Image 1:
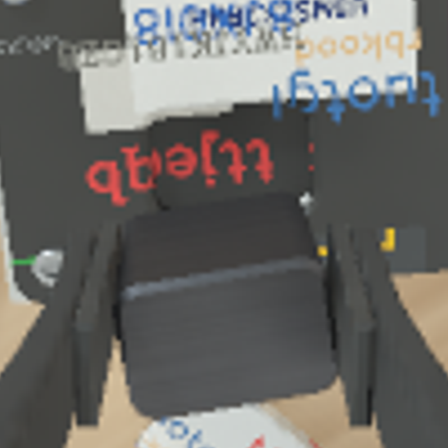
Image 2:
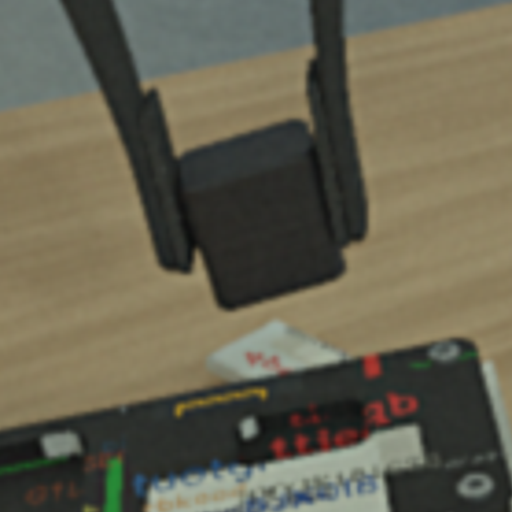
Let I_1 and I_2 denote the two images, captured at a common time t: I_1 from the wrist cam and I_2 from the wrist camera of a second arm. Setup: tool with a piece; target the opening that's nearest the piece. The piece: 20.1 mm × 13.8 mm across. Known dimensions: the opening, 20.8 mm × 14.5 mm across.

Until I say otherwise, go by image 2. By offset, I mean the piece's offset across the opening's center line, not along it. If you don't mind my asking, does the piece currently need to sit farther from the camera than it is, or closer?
closer
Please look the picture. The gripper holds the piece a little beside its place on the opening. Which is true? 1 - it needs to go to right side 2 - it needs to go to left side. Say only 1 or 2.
2
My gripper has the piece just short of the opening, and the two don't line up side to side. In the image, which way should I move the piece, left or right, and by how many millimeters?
Left, 2 mm
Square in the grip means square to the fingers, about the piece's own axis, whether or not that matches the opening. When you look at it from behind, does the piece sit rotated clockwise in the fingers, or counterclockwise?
counterclockwise
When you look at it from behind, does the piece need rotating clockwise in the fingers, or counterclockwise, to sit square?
clockwise
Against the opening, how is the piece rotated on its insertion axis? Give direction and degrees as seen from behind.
Anticlockwise 4.0°
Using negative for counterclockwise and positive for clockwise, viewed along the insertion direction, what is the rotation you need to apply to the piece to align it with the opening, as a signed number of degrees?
+4.0°
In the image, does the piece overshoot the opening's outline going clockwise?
No.
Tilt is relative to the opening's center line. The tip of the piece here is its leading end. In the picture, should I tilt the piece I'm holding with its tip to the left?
Yes
